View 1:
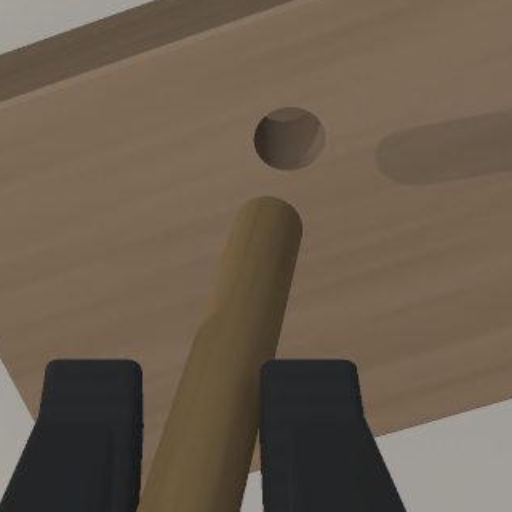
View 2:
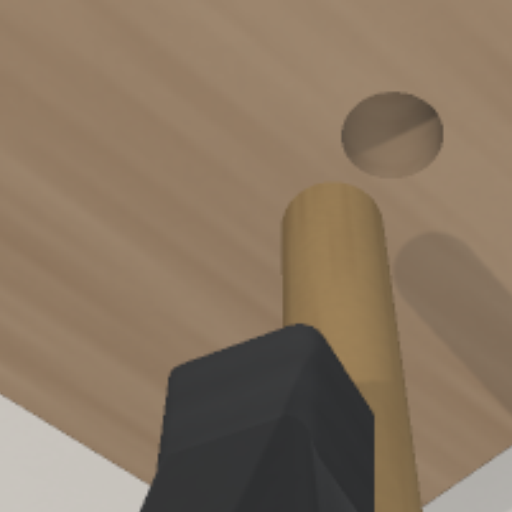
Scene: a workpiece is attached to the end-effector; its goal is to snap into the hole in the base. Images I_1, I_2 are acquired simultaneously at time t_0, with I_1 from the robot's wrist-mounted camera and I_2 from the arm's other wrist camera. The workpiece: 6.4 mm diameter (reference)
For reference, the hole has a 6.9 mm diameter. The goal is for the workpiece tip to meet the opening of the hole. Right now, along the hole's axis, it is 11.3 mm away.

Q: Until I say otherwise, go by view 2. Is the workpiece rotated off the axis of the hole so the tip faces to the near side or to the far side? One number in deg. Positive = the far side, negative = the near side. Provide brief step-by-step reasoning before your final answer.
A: Tip at (332, 229)
10 mm back along its center line: (338, 307)
If it were straight, that would be at (332, 334)
The difference has a component of 24.9 px to the near side
At about 13.33 px/mm, that's 24.9 / 13.33 = 1.9 mm
Its rear end leans asin(1.9 / 10) = 11° that way, so its tip points to the far side
Final answer: 11
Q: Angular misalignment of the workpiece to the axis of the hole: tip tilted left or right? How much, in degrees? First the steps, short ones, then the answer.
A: Tip at (332, 229)
10 mm back along its center line: (338, 307)
If it were straight, that would be at (332, 334)
The difference has a component of 6.9 px right
At about 17.4 px/mm, that's 6.9 / 17.4 = 0.4 mm
Its rear end leans asin(0.4 / 10) = 2° that way, so its tip points left
Final answer: 2° left
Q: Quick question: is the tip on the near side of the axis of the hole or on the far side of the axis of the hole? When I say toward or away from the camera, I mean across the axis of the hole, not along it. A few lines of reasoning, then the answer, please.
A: View 2: tip at (332, 229), hole at (392, 136)
View 1: tip at (267, 228), hole at (289, 139)
Let g be the gap along the axis, d the offset away from view 2's camera, and s the offset to the right in view 2
s ≈ -4.0 mm
In view 2 it looks 5.5 mm out along the axis: 0.56 g + 0.83 d + 0.03 s = 5.5
In view 1 it looks -2.9 mm across the axis (right is positive): 0.85 d + 0.52 s = -2.9
Solving: g = 11.5 mm, d = -1.0 mm
Final answer: Near side
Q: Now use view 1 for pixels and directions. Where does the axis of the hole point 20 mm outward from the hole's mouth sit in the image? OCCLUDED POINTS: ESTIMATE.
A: (301, 246)
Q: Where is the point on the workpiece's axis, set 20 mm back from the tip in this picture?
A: (239, 330)
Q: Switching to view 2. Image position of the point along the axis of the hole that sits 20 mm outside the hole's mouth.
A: (401, 329)
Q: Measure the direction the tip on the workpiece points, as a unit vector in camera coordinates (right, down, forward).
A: [-0.06, -0.57, 0.82]
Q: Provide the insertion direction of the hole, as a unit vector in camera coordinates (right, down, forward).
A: [-0.02, -0.71, 0.70]
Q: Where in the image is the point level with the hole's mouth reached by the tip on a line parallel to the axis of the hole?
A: (332, 126)
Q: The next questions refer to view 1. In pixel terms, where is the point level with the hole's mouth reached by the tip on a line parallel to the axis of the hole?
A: (263, 169)
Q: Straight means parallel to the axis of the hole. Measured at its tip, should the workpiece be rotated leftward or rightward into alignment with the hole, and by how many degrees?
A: Leftward, 8°
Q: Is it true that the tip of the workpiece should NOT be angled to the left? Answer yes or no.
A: no
